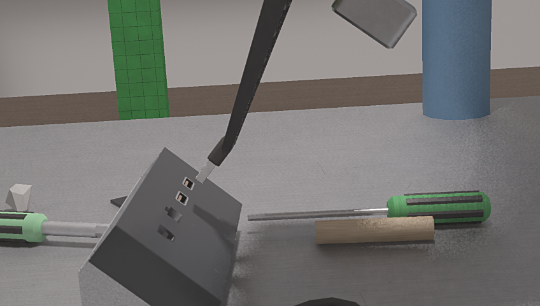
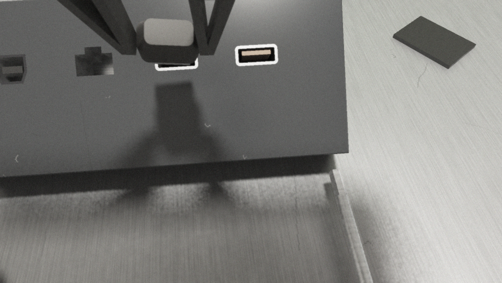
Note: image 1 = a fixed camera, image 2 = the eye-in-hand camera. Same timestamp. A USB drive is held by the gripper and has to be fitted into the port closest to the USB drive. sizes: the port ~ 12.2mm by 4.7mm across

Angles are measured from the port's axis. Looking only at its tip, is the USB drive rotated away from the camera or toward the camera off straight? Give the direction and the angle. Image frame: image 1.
Toward the camera, 10°
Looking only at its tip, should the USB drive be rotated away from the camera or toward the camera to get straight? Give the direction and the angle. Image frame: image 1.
Away from the camera, 10°
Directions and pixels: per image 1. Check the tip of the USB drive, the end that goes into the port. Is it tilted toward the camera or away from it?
Toward the camera
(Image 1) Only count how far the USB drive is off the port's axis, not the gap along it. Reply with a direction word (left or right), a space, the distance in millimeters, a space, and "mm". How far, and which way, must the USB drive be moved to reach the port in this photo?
left 1 mm
